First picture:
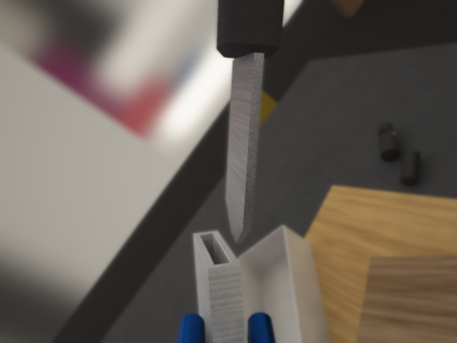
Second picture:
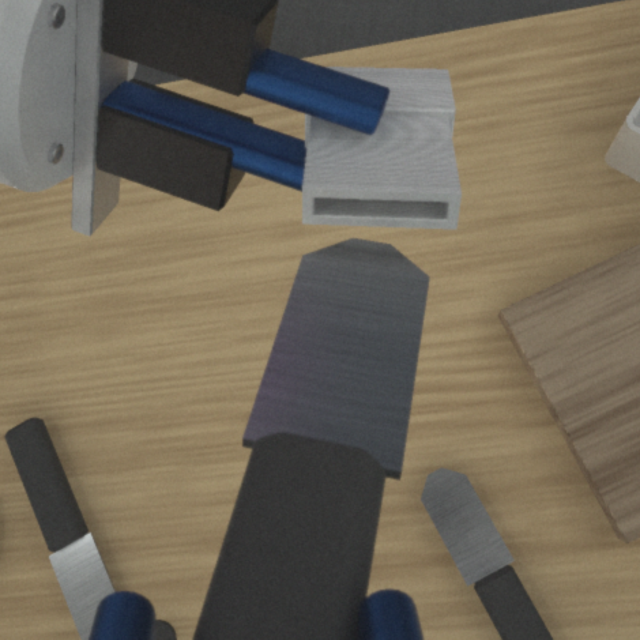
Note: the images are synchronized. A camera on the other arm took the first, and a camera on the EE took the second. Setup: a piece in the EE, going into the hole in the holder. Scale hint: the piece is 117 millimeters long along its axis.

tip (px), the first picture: [235, 237]
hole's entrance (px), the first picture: [213, 246]
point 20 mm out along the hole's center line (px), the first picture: [208, 179]
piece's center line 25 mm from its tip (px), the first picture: [240, 154]
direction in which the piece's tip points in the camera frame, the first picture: [-0.05, 0.97, 0.25]
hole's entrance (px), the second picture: [380, 209]
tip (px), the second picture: [371, 243]
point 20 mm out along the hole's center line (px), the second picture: [381, 274]
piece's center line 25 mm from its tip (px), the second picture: [349, 335]
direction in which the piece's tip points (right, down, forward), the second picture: [0.23, -0.64, 0.74]
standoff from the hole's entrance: 2.4 mm
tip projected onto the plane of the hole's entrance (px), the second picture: [371, 235]
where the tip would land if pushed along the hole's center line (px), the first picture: [235, 245]
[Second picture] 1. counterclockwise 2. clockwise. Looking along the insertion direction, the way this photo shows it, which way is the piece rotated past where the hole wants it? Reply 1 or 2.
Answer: 2
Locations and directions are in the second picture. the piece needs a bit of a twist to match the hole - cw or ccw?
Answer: ccw
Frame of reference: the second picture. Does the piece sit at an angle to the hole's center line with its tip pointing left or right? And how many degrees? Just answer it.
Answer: 9° right
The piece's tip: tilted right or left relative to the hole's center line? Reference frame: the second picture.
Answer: right
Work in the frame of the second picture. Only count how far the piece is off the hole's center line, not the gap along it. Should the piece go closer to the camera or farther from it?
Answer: Closer
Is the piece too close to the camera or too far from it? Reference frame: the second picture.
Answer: Too far
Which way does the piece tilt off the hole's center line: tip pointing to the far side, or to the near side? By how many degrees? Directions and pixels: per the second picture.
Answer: 4° to the near side
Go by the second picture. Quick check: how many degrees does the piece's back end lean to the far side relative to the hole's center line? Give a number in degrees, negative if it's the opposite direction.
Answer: 4
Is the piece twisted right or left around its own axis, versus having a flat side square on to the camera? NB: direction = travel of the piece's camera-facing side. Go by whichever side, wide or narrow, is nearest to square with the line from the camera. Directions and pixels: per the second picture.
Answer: left
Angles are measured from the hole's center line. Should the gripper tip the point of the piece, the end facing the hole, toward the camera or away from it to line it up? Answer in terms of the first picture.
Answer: Toward the camera
